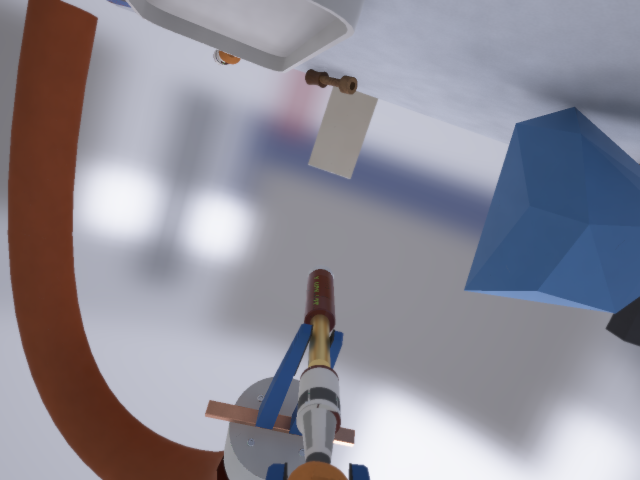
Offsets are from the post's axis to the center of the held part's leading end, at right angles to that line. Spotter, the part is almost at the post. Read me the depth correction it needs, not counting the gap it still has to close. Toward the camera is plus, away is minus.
-7.2 mm
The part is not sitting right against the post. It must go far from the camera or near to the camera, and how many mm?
Far from the camera, by 7.2 mm.
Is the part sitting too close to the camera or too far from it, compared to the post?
Too close
